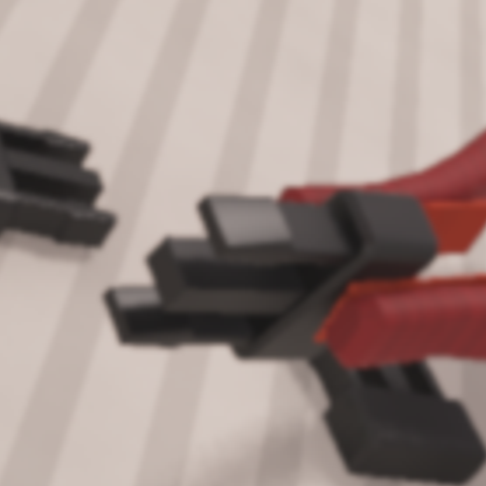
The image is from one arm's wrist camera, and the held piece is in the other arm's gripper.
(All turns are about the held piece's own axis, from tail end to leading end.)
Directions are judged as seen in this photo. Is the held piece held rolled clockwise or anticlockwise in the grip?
Clockwise
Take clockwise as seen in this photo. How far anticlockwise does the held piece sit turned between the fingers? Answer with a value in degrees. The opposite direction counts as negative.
-12
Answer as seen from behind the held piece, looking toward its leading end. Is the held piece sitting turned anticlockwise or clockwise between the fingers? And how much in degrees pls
12° anticlockwise
